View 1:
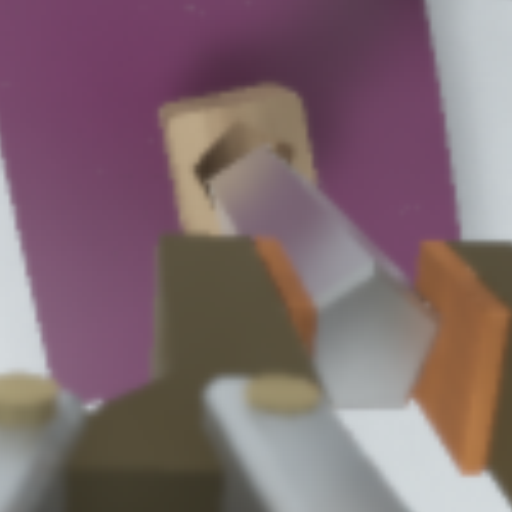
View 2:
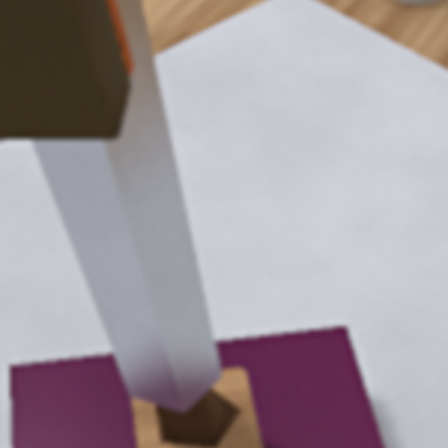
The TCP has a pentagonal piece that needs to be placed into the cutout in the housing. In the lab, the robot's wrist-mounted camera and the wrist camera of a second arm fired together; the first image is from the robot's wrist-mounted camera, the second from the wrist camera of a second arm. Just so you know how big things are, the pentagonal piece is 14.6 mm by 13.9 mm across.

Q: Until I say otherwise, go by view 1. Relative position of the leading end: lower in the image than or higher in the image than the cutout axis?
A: lower
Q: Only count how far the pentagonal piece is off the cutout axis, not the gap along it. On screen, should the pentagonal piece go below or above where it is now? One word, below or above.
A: above
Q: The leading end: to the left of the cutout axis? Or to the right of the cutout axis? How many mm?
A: 1 mm right
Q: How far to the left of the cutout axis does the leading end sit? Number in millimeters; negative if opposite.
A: -1
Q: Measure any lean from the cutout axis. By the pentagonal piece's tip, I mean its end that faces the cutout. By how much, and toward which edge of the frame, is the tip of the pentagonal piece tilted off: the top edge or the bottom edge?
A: 2° toward the top edge
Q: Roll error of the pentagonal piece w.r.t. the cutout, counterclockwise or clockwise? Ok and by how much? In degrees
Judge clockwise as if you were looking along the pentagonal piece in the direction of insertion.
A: 13° clockwise
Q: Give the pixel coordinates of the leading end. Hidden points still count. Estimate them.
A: (259, 198)
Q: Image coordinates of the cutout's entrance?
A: (246, 174)
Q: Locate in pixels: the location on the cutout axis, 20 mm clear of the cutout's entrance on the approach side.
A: (267, 198)
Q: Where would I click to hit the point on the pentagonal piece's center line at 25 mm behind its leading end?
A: (292, 244)
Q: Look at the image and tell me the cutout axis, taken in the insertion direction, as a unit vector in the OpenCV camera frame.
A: [0.02, -0.22, 0.97]
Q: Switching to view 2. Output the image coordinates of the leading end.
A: (175, 379)
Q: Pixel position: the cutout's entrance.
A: (195, 416)
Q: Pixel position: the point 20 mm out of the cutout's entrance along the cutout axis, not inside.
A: (176, 329)
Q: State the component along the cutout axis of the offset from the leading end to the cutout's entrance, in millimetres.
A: 10
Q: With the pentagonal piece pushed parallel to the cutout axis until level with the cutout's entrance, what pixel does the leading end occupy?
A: (184, 418)
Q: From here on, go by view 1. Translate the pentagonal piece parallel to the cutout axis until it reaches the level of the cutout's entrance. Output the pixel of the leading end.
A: (249, 186)
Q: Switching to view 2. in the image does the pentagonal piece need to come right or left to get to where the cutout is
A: right
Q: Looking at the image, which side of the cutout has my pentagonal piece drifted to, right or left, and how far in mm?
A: Left, 2 mm
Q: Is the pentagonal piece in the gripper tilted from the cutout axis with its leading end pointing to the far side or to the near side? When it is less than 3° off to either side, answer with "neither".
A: neither
